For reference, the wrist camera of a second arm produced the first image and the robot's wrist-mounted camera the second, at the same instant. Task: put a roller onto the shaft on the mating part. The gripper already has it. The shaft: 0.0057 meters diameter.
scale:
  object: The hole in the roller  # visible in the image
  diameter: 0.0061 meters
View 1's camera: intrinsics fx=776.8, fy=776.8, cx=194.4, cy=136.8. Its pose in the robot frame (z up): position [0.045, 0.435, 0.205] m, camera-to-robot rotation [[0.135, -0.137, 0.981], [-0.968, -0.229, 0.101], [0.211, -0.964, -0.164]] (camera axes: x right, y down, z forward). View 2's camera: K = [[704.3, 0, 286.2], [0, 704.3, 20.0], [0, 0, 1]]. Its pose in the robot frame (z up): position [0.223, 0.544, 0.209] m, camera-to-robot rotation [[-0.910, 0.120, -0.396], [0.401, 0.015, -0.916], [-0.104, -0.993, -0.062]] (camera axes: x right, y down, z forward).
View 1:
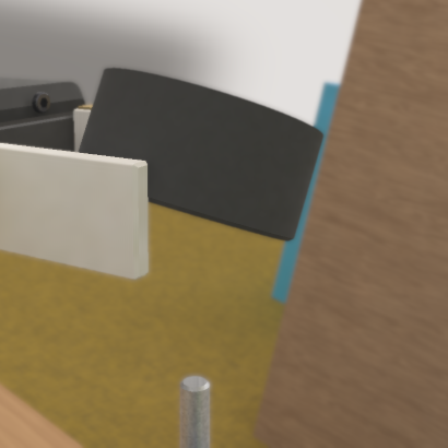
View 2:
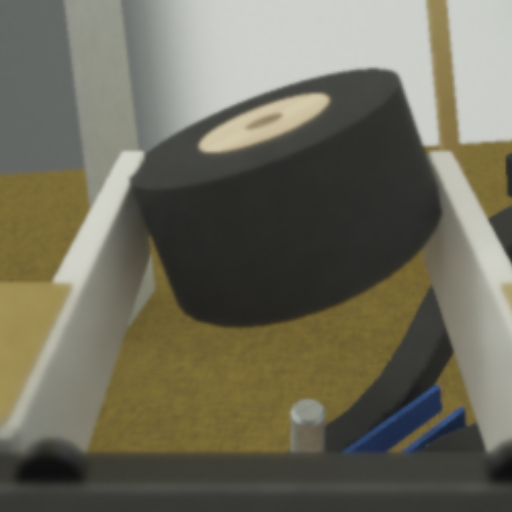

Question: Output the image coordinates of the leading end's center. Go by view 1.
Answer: (181, 208)
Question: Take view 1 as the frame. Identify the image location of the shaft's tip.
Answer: (194, 381)
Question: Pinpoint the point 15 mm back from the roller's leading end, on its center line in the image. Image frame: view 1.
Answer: (205, 130)
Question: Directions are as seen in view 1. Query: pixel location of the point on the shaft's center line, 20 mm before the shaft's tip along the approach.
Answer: (194, 278)
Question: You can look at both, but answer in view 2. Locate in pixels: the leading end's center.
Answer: (309, 243)
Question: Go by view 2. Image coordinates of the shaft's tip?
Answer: (308, 409)
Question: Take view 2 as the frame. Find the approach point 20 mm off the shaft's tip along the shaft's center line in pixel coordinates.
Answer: (309, 304)
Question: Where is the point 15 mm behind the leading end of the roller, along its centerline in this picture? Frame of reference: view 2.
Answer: (275, 152)
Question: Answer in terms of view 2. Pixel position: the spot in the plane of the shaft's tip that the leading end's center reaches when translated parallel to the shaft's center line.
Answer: (307, 423)
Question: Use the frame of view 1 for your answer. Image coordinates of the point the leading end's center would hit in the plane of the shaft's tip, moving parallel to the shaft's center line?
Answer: (182, 377)
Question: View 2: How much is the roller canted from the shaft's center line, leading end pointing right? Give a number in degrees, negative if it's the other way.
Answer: +20
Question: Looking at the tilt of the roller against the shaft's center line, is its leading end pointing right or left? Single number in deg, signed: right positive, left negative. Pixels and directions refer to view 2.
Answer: +20
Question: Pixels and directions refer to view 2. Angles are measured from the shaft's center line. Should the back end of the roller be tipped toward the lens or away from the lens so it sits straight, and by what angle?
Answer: Toward the lens, 7°
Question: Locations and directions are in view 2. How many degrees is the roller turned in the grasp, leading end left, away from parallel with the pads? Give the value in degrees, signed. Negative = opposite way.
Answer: -20
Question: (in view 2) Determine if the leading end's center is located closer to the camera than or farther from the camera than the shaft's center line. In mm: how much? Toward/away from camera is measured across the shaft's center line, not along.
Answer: Closer, 2.9 mm
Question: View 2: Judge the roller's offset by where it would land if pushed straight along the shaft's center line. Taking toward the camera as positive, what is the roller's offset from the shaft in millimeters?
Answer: 2.9 mm
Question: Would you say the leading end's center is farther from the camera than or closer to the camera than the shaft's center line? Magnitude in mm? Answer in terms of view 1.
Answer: Farther, 1.7 mm
